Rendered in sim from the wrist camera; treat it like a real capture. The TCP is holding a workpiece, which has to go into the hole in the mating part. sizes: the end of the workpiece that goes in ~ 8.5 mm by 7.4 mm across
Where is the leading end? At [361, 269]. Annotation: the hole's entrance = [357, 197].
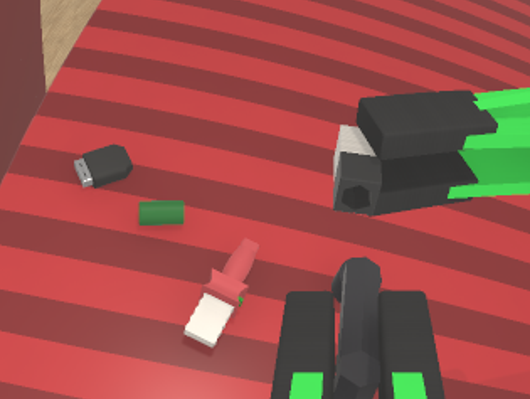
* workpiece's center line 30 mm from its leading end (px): [356, 377]
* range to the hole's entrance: 15.6 cm
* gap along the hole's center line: 28.5 mm
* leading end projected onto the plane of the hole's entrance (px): [359, 185]
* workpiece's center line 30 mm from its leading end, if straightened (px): [363, 386]
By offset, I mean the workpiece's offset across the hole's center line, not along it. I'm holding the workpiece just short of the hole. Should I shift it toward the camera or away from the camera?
I should shift it away from the camera.
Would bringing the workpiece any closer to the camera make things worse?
Yes
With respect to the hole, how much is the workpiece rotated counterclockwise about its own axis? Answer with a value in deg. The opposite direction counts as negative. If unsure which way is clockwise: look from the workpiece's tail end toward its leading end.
-1
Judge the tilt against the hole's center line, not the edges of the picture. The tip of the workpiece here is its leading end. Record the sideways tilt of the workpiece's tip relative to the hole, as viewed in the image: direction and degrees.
Right, 3°
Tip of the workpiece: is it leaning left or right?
Right.
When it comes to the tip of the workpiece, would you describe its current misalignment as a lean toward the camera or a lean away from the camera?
Away
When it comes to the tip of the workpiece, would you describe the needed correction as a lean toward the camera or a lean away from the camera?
Toward
